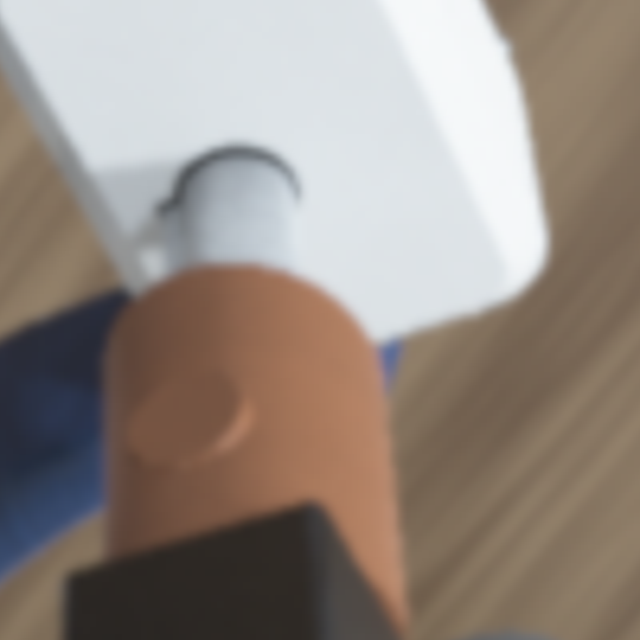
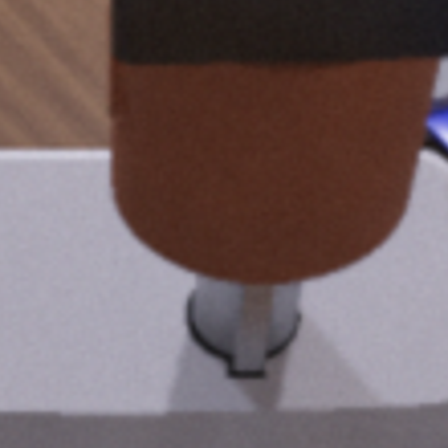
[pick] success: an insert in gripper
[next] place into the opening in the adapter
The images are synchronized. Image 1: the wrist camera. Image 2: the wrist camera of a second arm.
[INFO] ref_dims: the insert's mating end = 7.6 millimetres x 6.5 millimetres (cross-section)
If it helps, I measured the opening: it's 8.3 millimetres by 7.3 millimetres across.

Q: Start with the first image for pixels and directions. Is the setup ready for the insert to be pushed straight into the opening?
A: Yes. It's lined up and straight, so slide it straight in.
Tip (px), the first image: (237, 197)
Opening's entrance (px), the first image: (236, 193)
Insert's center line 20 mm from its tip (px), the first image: (248, 444)
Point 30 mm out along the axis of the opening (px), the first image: (252, 582)
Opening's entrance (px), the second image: (242, 315)
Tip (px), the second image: (244, 314)
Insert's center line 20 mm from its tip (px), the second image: (268, 128)
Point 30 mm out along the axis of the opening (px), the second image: (279, 13)
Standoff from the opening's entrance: 0.2 mm
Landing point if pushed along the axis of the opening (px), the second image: (244, 315)
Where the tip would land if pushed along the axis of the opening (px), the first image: (237, 195)
